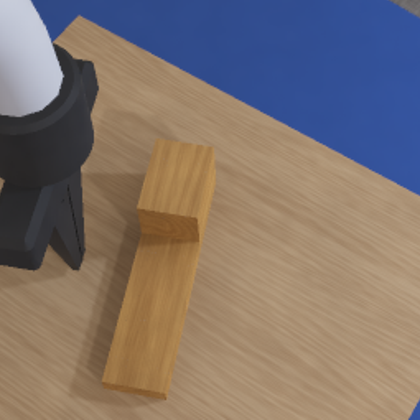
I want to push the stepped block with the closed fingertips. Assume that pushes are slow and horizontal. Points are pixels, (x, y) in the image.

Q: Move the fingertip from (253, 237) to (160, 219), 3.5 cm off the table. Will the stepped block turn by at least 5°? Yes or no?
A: No
